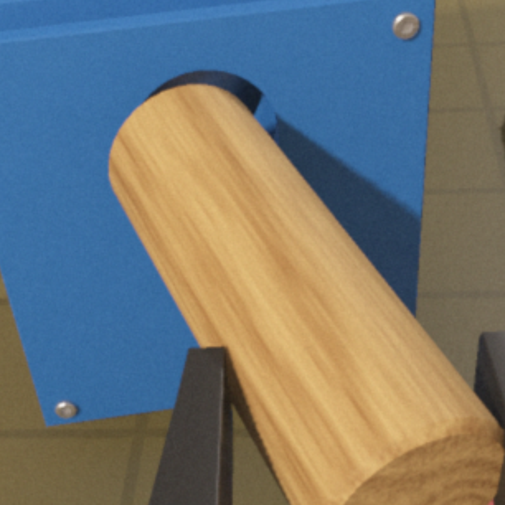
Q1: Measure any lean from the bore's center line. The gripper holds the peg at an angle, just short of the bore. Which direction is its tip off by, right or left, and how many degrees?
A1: Left, 15 degrees
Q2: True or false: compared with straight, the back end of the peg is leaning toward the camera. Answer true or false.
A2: false
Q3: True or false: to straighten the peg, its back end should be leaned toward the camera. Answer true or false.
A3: true
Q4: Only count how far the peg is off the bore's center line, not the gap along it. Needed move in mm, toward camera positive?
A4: -3.9 mm
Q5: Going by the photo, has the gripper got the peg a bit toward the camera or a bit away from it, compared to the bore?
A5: A bit toward the camera, 3.9 mm.
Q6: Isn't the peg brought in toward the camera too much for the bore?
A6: Yes
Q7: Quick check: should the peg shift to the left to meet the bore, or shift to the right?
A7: It should shift to the right.
